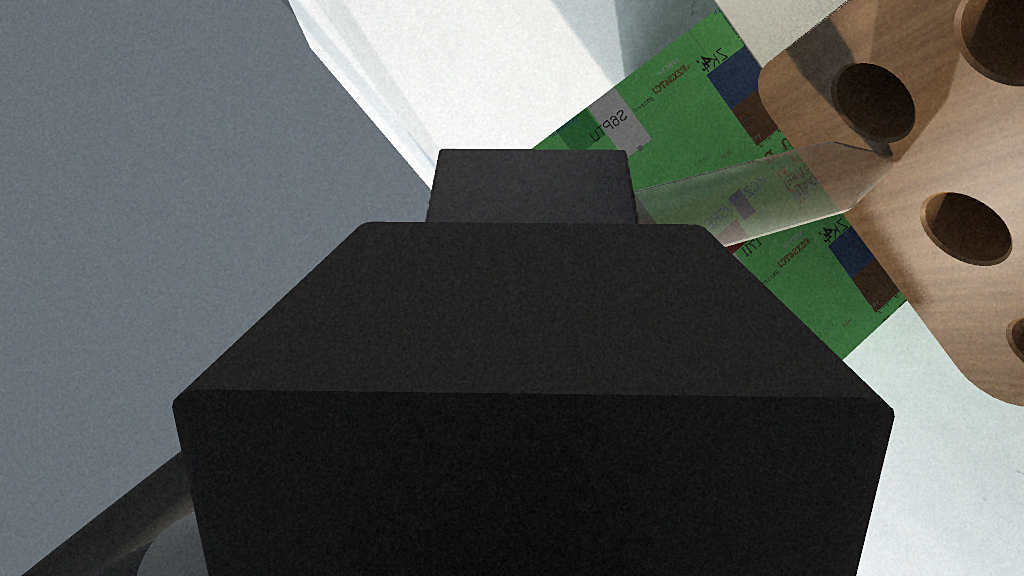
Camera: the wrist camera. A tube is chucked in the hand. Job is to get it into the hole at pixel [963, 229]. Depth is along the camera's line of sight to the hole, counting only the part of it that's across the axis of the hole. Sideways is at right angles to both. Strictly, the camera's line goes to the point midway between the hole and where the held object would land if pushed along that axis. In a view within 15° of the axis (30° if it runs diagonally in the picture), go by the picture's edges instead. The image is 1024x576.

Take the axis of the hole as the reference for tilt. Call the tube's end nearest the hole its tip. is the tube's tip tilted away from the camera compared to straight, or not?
yes

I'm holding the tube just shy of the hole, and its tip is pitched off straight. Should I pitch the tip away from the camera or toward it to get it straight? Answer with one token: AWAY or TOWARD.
TOWARD

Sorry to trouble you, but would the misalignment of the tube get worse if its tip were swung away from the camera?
Yes

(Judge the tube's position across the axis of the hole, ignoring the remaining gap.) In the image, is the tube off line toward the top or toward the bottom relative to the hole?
Toward the top

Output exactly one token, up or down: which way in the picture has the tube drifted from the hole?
up

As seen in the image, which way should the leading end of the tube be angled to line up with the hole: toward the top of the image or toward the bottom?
top

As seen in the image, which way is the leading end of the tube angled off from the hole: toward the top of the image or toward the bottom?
bottom

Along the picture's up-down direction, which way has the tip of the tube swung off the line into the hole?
Downward
